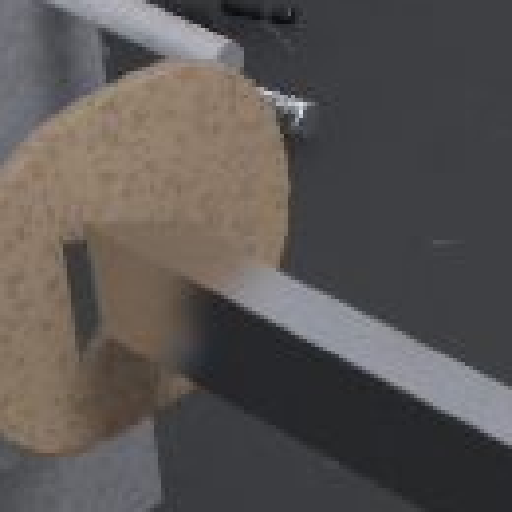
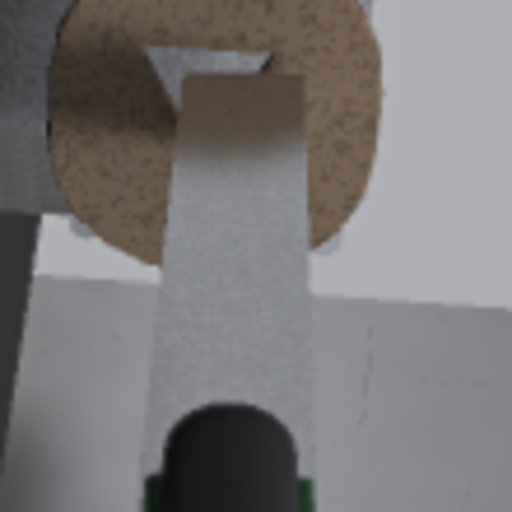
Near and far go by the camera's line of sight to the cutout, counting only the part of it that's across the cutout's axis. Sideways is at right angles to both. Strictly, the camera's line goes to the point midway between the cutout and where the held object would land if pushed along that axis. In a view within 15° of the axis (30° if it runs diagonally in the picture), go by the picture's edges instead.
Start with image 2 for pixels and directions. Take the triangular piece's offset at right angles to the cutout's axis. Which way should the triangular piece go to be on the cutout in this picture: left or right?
left
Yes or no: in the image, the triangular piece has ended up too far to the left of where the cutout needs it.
No
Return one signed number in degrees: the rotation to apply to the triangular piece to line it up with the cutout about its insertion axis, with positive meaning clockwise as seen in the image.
3
